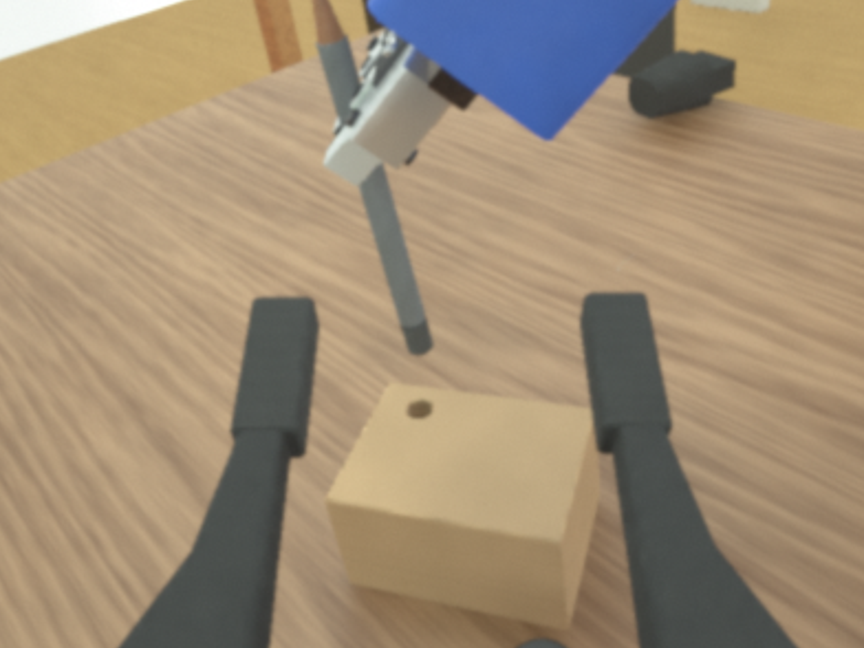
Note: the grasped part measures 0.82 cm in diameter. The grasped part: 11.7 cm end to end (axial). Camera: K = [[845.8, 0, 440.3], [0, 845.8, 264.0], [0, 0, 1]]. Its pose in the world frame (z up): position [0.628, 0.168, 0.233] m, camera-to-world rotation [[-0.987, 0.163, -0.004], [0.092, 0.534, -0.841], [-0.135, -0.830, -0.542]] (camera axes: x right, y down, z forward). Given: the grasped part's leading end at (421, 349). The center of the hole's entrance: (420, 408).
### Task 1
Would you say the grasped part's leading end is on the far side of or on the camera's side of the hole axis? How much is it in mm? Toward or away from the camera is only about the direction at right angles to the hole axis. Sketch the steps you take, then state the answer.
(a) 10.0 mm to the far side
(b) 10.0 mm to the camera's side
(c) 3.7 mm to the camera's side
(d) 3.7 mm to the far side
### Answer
Leading end at (421, 349), hole at (420, 408)
Gap along the axis ≈ 32.5 mm
Pushed straight in, it lands at (436, 426)
Its miss has a component of 20.9 px towards the camera
Scale that way ≈ 2.09 px/mm
Offset = 20.9 / 2.09 = 10.0 mm
Answer: b
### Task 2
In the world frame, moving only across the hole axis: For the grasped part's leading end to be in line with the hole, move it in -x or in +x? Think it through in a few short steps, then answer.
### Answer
Move right ≈ -4.1 mm, along [-1.00, -0.05, 0.00]
Move away from the camera ≈ 10.0 mm, along [0.05, -1.00, 0.00]
x: -4.1 × -1.0 + 10.0 × 0.05 = 4.6 mm
Answer: +x
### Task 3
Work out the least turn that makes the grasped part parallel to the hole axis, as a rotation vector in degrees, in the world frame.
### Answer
[-2, -4, 0]
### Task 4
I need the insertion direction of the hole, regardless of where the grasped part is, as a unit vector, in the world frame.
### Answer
[0.00, 0.00, -1.00]
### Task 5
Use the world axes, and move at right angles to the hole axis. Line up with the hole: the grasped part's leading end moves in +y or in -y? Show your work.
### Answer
Move right ≈ -4.1 mm, along [-1.00, -0.05, 0.00]
Move away from the camera ≈ 10.0 mm, along [0.05, -1.00, 0.00]
y: -4.1 × -0.05 + 10.0 × -1.0 = -9.8 mm
Answer: -y
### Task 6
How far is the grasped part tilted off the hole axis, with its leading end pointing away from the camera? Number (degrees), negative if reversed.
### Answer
-2
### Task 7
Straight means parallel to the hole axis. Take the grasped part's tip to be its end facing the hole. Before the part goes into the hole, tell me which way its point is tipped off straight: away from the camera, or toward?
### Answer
Toward
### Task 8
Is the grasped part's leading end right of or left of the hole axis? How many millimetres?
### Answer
Right, 4.1 mm
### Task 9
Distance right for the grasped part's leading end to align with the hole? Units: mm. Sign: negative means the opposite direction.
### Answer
-4.1
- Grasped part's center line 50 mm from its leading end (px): (380, 206)
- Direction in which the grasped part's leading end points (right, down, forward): [0.21, 0.83, 0.52]
